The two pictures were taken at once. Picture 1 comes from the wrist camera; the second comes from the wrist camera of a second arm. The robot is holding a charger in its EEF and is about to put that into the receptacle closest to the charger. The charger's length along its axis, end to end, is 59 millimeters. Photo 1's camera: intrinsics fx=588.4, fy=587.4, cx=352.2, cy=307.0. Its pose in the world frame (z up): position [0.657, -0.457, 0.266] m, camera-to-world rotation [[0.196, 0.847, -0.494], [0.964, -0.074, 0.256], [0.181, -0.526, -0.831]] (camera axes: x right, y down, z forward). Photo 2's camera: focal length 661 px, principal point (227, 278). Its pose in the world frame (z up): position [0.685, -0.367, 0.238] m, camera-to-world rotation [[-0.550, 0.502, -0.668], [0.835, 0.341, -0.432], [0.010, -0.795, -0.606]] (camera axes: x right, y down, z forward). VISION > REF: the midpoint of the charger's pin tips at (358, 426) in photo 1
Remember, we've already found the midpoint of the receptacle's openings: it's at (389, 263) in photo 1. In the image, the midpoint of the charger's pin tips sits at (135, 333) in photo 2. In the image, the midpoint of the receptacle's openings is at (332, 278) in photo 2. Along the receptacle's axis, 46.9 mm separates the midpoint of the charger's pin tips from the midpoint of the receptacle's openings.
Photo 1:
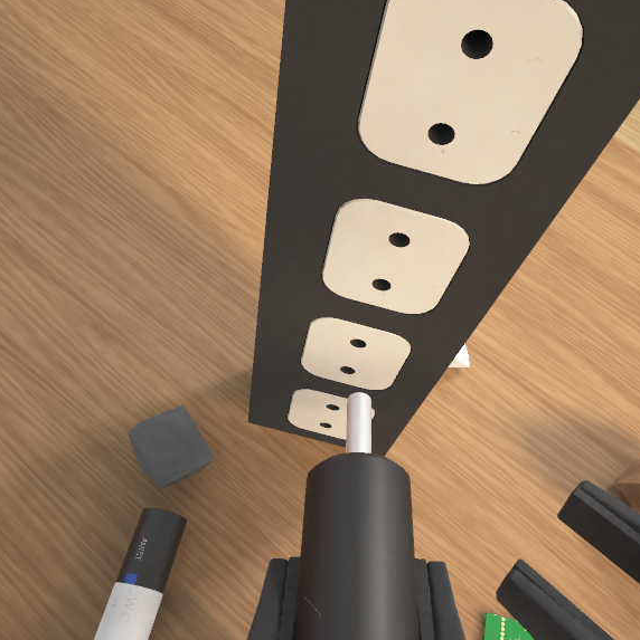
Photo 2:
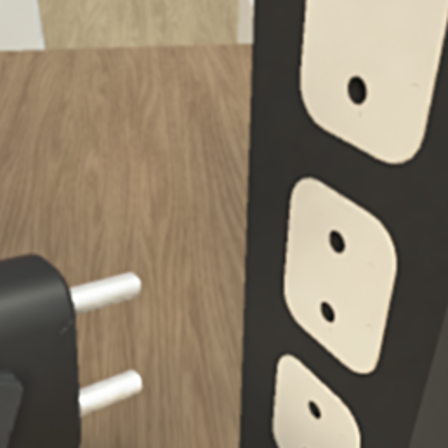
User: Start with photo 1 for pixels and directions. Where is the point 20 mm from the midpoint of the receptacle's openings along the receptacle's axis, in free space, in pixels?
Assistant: (376, 330)
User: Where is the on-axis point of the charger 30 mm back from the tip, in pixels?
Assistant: (357, 586)
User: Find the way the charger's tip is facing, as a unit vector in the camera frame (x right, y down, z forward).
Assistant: [0.02, -0.71, 0.71]
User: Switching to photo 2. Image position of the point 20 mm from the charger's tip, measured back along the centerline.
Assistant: (32, 368)
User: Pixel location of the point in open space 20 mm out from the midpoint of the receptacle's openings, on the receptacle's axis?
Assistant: (257, 311)
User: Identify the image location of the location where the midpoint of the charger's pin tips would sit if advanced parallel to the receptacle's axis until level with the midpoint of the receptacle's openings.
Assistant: (334, 251)
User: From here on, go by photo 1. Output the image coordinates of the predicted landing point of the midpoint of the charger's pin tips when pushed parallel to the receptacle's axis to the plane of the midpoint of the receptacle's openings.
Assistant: (395, 246)
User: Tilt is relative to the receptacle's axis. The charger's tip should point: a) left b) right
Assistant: b
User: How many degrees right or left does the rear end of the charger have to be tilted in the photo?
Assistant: 9° left.
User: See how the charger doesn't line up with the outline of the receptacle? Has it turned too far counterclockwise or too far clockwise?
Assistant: counterclockwise
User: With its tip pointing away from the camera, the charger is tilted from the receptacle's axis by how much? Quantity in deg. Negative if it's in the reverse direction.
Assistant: 11
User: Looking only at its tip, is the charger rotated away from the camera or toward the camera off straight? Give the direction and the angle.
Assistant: Away from the camera, 11°
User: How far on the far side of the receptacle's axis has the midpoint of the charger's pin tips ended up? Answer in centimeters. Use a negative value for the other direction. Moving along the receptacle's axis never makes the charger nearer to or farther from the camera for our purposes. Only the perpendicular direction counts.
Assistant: -0.69
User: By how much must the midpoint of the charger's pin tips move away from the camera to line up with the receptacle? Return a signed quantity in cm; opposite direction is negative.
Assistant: 0.69
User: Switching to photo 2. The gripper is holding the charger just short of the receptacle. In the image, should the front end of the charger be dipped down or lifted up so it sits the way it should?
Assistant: up
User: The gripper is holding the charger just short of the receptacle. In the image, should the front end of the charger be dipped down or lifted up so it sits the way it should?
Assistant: up
